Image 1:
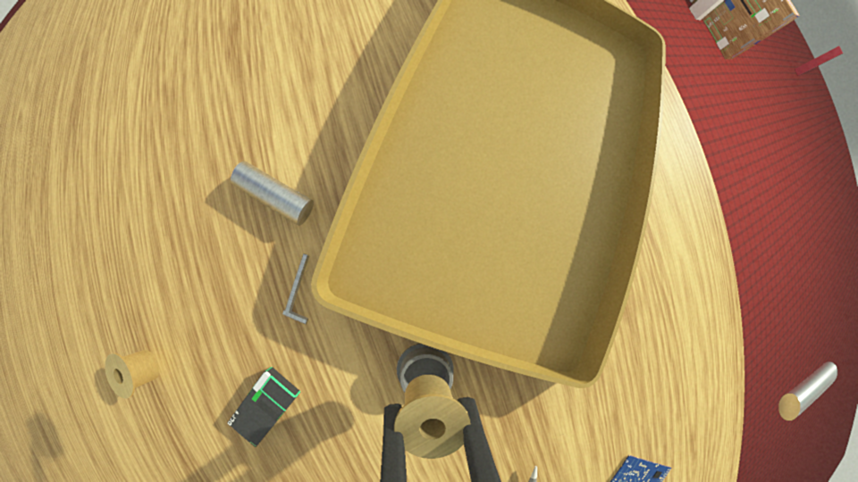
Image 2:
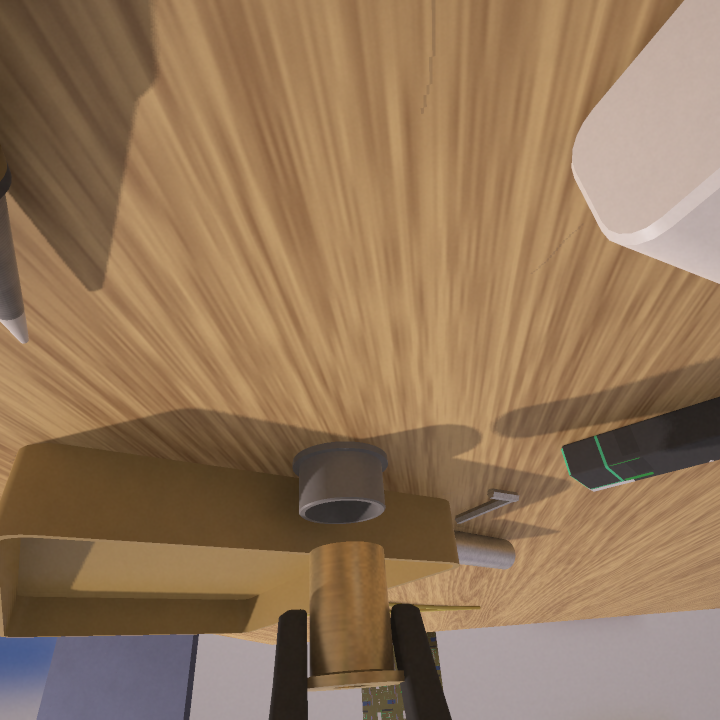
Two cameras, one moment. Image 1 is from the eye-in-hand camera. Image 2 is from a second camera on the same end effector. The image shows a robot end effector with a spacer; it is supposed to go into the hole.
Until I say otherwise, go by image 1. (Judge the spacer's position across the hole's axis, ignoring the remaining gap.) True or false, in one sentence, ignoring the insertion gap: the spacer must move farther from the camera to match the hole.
False, it must not move farther from the camera.

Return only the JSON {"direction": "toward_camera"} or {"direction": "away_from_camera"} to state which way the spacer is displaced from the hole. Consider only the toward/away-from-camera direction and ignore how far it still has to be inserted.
{"direction": "away_from_camera"}

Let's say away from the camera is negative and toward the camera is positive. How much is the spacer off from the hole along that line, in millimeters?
-3.3 mm

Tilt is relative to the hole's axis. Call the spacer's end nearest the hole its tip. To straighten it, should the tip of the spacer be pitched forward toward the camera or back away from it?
The tip should be pitched back away from the camera.
